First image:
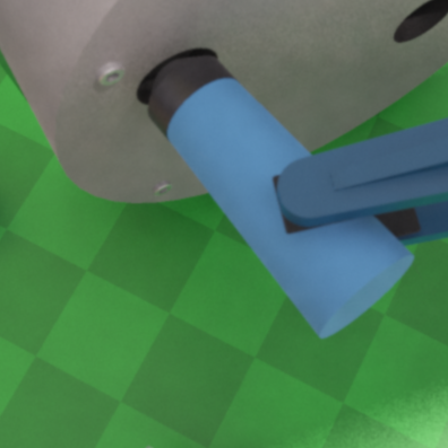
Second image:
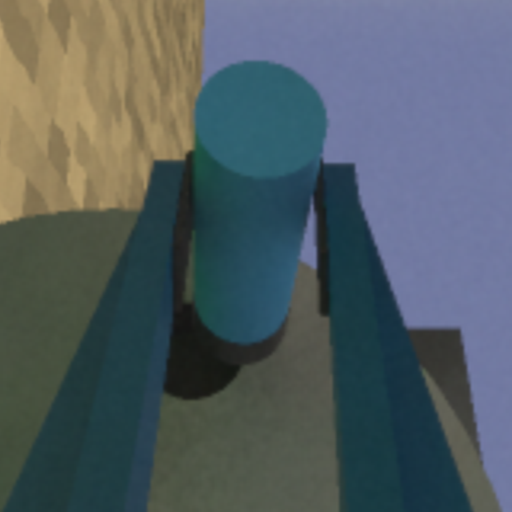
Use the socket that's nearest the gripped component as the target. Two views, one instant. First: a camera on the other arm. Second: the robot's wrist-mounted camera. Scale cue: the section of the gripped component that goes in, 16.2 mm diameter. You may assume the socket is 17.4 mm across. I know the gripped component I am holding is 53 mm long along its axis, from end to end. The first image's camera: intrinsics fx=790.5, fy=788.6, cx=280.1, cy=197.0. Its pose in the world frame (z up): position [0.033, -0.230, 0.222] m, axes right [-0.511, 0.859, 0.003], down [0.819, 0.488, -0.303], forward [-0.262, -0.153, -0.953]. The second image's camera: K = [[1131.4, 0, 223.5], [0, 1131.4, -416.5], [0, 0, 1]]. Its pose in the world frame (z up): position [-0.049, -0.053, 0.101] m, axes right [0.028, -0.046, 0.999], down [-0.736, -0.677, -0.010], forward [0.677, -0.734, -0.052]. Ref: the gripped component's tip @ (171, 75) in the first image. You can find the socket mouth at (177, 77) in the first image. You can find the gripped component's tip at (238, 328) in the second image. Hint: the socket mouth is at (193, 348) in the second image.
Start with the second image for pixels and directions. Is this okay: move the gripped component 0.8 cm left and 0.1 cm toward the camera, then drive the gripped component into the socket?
No. Tilt the gripped component's rear end 4° left and 10° away from the camera, pivoting on its tip. Then make that move, and push it straight in.

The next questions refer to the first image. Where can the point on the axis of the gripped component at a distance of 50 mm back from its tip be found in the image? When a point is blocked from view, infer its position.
(353, 281)

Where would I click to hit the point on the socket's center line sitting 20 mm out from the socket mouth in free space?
(228, 162)

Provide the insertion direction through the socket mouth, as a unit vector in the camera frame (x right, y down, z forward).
[-0.50, -0.83, 0.26]

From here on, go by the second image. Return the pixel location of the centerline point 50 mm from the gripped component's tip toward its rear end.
(259, 131)

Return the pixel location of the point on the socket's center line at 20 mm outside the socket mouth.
(189, 257)

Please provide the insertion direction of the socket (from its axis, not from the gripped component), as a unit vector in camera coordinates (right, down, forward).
[0.03, 0.95, 0.31]

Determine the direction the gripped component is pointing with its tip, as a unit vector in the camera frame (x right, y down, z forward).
[-0.06, 0.89, 0.46]

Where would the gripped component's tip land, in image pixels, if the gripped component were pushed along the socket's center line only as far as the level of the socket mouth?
(238, 340)

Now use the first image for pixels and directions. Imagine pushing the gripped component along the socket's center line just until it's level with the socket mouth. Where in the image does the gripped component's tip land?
(164, 63)
